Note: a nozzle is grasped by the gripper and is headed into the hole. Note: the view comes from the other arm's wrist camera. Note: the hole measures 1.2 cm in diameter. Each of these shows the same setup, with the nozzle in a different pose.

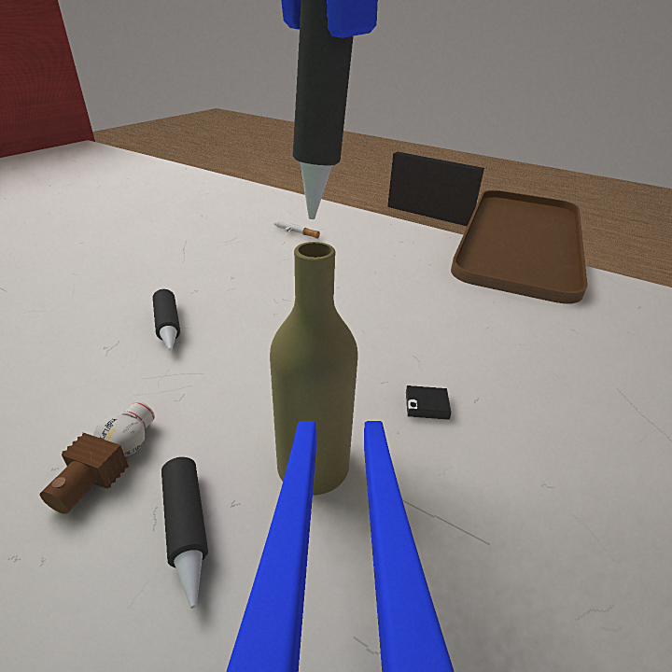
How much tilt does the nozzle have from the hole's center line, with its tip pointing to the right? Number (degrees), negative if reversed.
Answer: -4
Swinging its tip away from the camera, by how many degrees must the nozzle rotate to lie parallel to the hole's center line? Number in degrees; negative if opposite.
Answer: 6
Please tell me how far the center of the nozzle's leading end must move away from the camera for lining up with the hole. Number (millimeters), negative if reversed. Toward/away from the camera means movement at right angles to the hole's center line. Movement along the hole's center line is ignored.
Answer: -4.5
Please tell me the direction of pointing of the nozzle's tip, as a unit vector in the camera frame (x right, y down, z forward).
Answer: [-0.11, 0.86, 0.49]

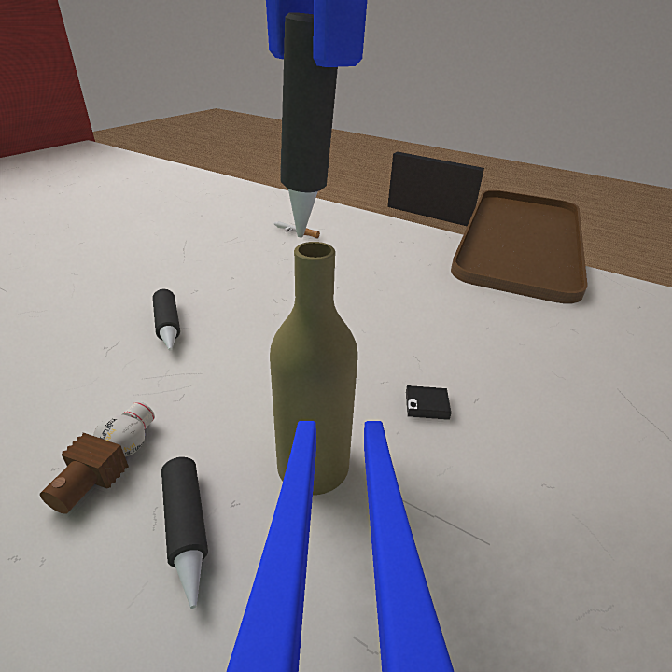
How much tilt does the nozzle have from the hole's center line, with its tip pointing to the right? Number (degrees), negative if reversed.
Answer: -4
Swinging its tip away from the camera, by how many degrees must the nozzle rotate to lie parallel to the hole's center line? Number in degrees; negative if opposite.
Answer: -3
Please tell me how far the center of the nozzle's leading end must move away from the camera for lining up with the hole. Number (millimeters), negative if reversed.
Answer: -7.4
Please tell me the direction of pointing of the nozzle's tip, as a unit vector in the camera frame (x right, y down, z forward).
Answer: [-0.11, 0.78, 0.62]

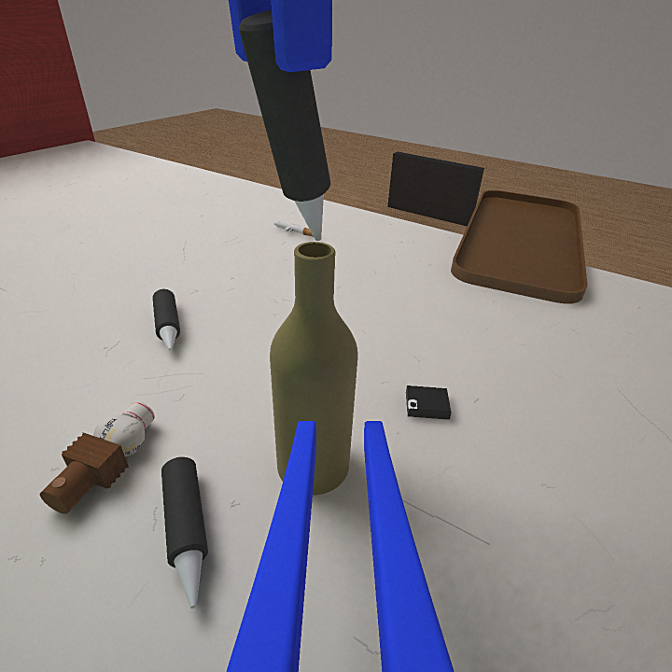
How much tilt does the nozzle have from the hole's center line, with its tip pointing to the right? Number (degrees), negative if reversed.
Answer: 11
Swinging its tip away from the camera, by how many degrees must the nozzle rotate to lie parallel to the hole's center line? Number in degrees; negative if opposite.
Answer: -10
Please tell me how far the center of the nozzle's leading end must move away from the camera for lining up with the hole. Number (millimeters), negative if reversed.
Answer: -0.7
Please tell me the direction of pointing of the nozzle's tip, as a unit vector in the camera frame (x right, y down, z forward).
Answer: [0.15, 0.68, 0.72]

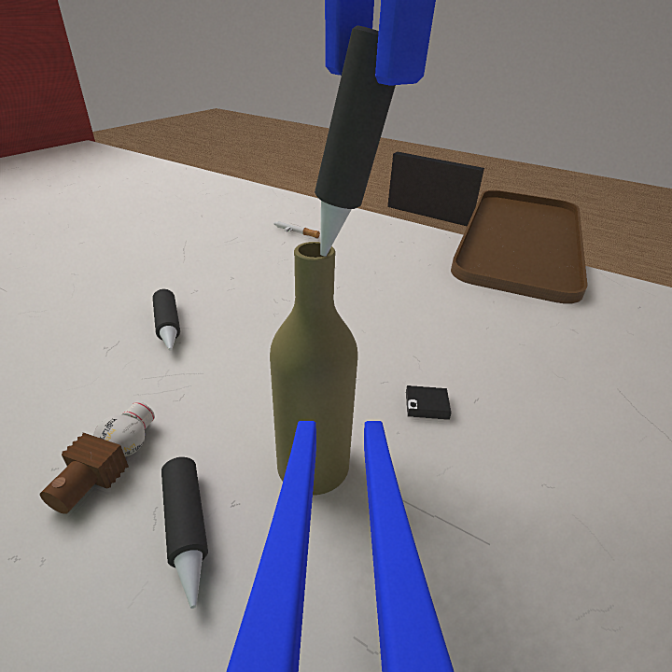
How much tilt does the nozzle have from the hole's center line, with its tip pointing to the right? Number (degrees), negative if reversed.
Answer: -13
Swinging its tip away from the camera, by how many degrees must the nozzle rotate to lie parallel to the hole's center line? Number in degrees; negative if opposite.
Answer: 4
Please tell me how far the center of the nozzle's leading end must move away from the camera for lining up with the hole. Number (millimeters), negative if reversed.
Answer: 4.6
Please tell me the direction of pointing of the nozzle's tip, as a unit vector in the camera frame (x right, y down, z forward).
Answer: [-0.26, 0.83, 0.50]

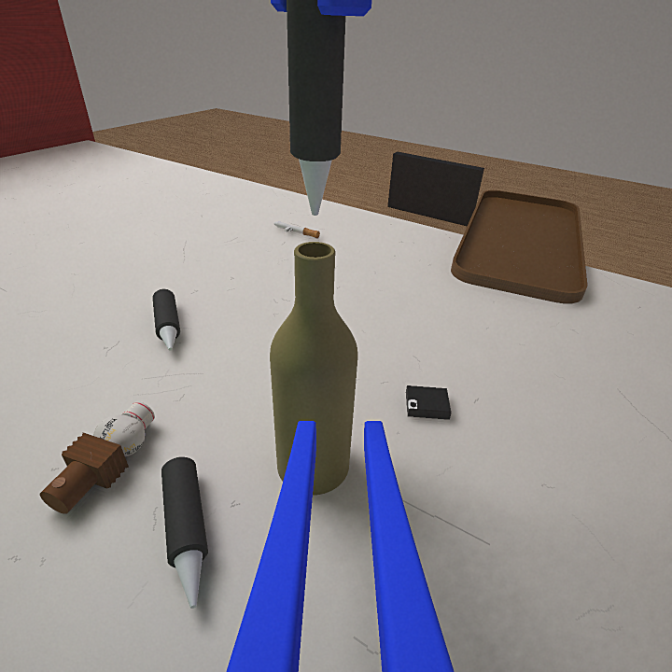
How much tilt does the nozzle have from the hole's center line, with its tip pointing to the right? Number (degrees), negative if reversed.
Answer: 0
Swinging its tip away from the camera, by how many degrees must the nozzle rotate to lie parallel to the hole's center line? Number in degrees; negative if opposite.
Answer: 0
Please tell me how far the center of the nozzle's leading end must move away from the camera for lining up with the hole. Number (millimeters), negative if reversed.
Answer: 0.0
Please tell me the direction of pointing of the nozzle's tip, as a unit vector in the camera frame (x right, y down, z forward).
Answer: [-0.04, 0.81, 0.59]

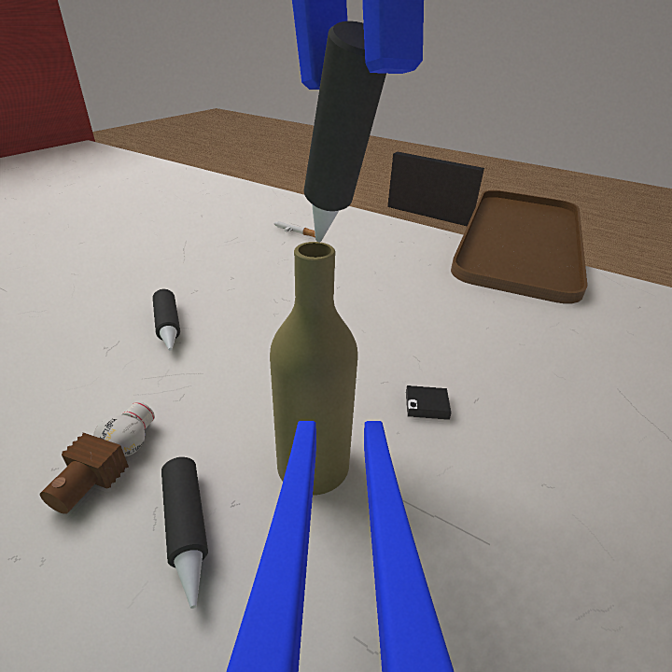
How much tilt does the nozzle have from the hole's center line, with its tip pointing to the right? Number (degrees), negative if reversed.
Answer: -8
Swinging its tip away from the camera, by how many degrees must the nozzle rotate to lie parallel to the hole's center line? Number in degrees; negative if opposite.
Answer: -20
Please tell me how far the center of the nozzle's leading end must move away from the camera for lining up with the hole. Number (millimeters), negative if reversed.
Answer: -1.0
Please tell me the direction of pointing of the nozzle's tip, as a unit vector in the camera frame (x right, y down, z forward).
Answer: [-0.19, 0.55, 0.81]

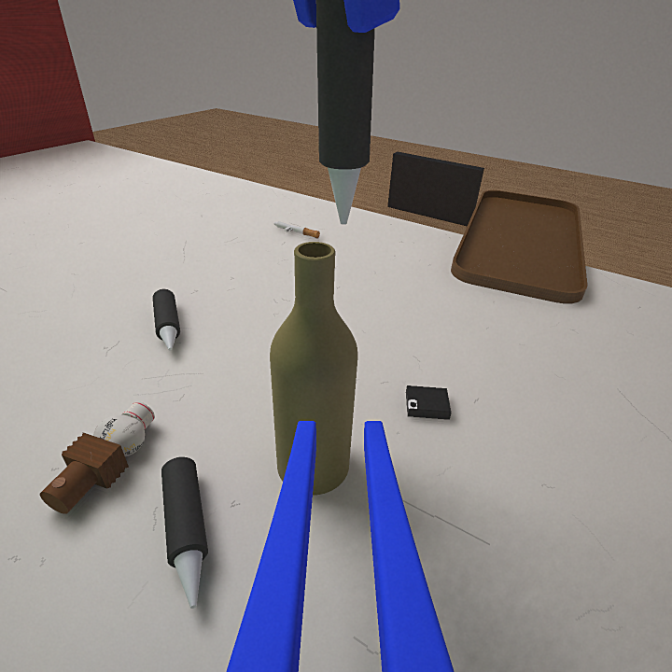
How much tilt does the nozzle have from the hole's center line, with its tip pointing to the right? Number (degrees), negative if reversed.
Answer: 2
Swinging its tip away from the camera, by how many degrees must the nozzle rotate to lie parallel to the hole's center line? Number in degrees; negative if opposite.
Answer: 3
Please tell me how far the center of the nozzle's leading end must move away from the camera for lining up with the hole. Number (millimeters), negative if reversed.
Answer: 3.4
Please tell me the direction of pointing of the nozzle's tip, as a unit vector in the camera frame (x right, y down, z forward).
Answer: [-0.01, 0.83, 0.55]

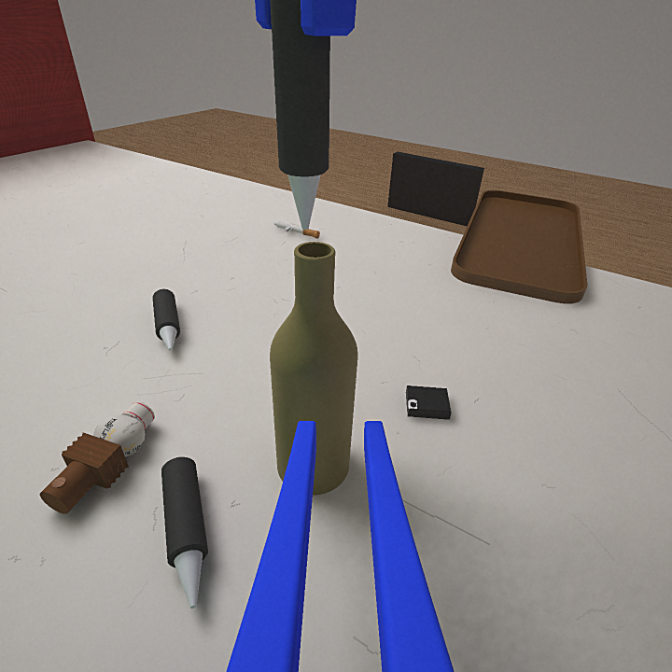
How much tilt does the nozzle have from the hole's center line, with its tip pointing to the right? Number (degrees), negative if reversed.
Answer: 1
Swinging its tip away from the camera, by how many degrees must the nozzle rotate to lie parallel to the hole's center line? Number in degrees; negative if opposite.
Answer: 1
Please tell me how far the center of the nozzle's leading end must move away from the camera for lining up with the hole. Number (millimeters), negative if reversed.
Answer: 2.4
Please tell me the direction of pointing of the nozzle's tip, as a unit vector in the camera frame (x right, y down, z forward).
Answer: [-0.02, 0.82, 0.57]
